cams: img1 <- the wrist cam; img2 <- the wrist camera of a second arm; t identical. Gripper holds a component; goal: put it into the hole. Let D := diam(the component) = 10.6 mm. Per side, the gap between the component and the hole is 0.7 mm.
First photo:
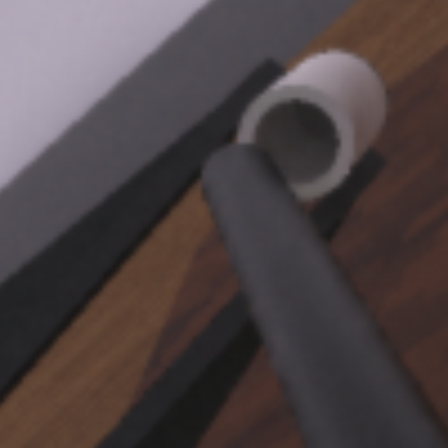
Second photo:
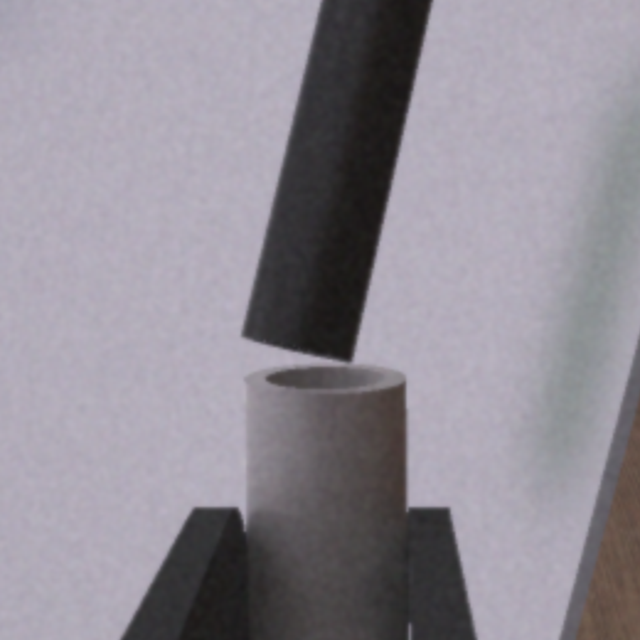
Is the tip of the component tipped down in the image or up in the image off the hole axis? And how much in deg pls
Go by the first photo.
Down, 1°

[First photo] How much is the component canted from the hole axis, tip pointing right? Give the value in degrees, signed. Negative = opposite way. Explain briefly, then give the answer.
Tip at (239, 181)
50 mm back along its center line: (284, 267)
If it were straight, that would be at (138, 277)
The difference has a component of 141.3 px right
At about 9.04 px/mm, that's 141.3 / 9.04 = 15.6 mm
Its tail end leans asin(15.6 / 50) = 18° that way, so its tip points left
Final answer: -18

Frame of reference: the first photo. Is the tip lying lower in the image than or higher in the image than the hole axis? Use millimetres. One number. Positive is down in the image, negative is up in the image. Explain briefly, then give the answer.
Tip at (239, 181), hole at (296, 142)
Gap along the axis ≈ 4.1 mm
Pushed straight in, it lands at (246, 174)
Its miss has a component of 33.0 px down in the image
Scale that way ≈ 7.17 px/mm
Offset = 33.0 / 7.17 = 4.6 mm
Final answer: 4.6
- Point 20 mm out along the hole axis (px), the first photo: (266, 172)
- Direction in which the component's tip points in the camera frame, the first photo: [-0.25, -0.11, 0.96]
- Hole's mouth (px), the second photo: (325, 377)
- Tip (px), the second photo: (296, 349)
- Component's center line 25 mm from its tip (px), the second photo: (355, 93)
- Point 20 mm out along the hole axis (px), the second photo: (322, 176)
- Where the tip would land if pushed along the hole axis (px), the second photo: (297, 394)
